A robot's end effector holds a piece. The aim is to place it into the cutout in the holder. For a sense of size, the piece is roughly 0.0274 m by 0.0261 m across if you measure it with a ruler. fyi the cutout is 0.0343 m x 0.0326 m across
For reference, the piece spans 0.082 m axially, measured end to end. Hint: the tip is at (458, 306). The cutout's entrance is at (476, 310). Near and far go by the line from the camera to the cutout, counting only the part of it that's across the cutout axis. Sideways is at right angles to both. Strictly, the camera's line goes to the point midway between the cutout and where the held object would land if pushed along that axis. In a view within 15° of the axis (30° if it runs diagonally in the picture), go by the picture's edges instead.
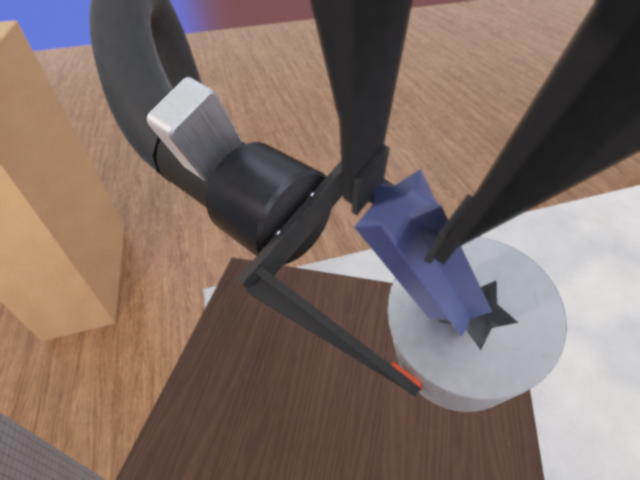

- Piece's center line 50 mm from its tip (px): (425, 254)
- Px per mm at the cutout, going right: 2.4
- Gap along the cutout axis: 3.2 mm
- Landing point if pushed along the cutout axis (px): (458, 309)
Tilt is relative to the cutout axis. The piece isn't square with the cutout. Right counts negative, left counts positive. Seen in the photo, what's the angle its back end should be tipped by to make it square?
-18°
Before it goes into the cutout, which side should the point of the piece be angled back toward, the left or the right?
It should be angled back toward the left.
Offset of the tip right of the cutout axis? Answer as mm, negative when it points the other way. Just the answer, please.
-7.2
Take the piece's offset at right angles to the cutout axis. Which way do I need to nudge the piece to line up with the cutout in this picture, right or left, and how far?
Right, 7.2 mm
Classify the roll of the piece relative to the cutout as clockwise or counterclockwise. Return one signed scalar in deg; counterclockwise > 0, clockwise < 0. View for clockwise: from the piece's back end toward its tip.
1
